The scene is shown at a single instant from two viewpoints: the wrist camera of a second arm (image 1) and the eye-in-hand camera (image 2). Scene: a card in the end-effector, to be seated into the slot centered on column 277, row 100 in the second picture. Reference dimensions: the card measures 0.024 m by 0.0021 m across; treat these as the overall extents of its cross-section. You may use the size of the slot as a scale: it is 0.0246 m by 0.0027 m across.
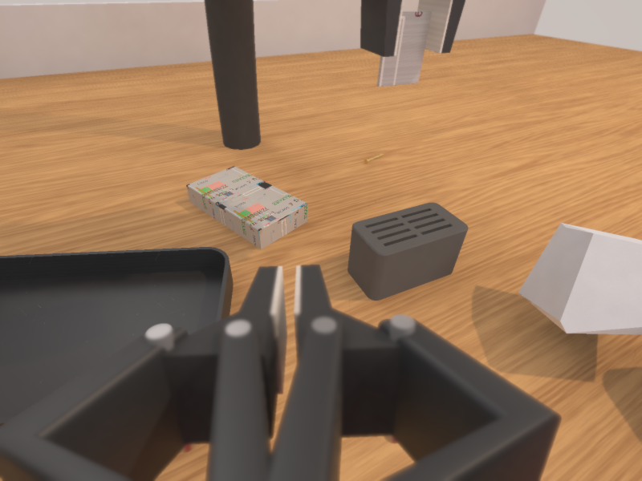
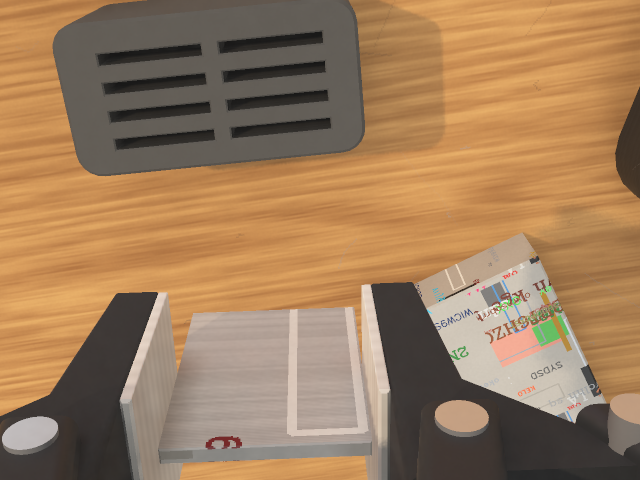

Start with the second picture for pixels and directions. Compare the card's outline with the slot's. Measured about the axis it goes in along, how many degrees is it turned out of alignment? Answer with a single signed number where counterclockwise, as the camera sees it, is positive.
-4 degrees

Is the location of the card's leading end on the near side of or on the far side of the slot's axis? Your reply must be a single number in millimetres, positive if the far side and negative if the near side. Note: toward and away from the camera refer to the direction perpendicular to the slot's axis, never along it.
+13

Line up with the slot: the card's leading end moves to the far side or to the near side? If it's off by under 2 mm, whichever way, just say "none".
Near side

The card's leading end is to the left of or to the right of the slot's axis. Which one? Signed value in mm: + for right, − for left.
+3

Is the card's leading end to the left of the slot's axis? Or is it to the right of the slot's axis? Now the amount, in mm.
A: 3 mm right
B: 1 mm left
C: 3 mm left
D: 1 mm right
A
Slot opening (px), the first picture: (387, 227)
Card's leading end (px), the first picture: (397, 84)
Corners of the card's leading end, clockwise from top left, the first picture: (376, 85), (415, 82), (418, 83), (378, 86)
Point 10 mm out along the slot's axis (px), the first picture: (390, 215)
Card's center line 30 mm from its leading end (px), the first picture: (408, 16)
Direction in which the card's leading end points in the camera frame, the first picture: [-0.02, 0.78, 0.62]
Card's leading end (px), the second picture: (274, 315)
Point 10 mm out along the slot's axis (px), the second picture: (276, 110)
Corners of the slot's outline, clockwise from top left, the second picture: (226, 100), (327, 90), (328, 101), (228, 111)
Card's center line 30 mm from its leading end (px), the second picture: (266, 442)
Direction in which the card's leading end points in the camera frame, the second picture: [-0.02, -0.39, 0.92]
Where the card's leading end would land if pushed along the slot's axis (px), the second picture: (284, 151)
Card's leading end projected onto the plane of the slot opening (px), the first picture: (376, 217)

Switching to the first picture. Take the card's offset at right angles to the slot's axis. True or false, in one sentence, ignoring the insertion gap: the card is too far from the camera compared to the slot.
True, it is too far from the camera.

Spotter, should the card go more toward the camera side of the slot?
Yes
